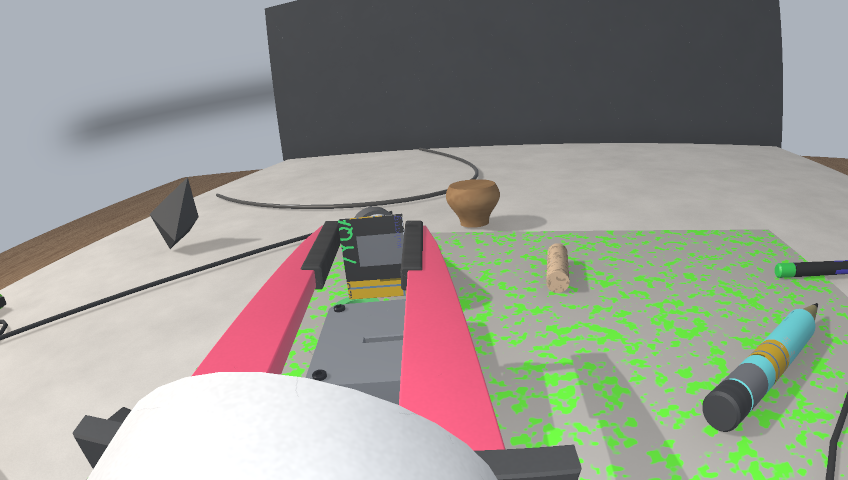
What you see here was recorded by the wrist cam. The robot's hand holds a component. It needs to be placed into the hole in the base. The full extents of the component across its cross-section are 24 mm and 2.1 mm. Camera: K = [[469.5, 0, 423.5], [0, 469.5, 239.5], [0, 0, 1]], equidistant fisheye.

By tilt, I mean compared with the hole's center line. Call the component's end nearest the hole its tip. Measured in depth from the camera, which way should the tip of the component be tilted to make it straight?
Away from the camera

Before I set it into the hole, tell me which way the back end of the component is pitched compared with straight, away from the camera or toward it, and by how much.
Away from the camera by 2°

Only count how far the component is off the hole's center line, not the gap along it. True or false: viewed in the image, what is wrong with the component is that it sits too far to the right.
False

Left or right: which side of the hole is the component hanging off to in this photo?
left
